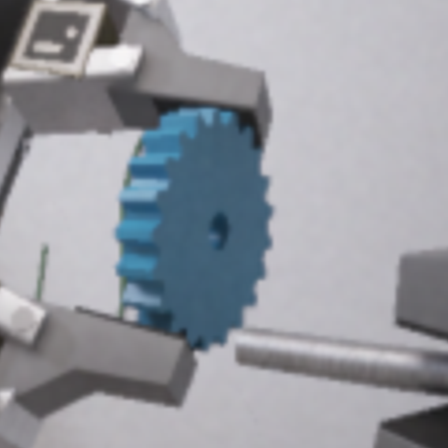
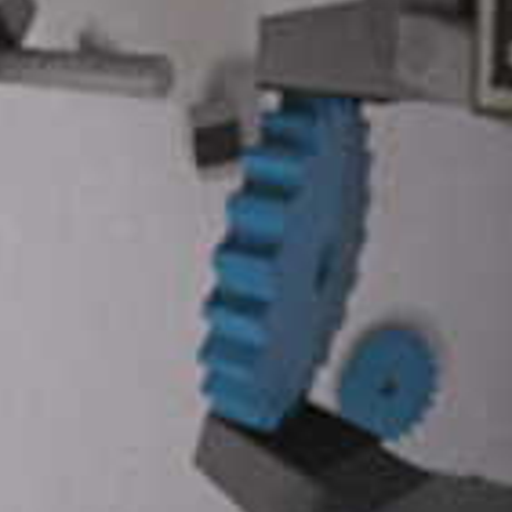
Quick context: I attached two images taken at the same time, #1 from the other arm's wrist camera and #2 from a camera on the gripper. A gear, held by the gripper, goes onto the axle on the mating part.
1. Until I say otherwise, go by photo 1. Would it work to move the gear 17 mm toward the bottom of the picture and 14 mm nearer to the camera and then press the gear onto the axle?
Yes. It's already straight, so go ahead.
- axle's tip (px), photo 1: (244, 345)
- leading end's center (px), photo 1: (219, 230)
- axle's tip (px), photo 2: (164, 77)
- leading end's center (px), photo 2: (273, 253)
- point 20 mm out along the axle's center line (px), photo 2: (301, 87)
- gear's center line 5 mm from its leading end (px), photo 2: (306, 260)
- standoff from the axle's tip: 16 mm
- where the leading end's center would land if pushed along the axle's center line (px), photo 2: (174, 232)
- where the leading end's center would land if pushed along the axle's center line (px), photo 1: (299, 234)
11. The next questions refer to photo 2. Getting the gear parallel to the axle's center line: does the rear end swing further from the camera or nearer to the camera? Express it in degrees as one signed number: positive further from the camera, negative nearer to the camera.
0
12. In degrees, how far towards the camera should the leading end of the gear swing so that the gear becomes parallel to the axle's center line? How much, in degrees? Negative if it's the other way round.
0
